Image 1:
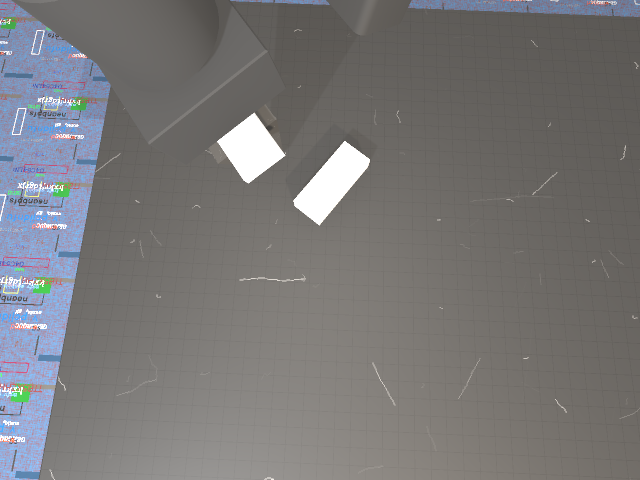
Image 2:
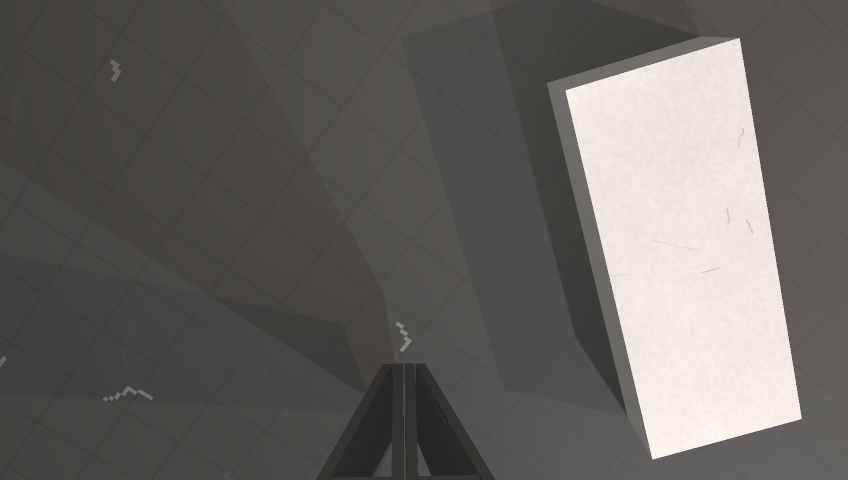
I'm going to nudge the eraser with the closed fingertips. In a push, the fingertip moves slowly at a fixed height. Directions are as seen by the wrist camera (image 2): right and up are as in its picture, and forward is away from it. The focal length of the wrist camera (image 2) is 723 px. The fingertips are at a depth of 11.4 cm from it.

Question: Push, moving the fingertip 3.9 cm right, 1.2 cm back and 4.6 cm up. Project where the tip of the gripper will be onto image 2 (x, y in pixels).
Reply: (683, 92)

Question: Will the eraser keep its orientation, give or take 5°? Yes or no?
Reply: No
